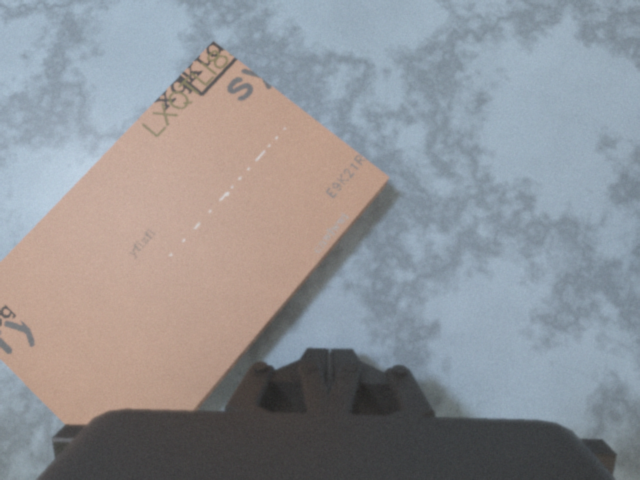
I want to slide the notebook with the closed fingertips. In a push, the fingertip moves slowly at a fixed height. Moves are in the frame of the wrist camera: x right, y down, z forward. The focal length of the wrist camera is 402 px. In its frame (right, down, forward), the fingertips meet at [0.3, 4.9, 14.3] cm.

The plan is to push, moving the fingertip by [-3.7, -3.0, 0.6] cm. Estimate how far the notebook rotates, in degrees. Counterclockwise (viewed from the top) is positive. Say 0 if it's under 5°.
0
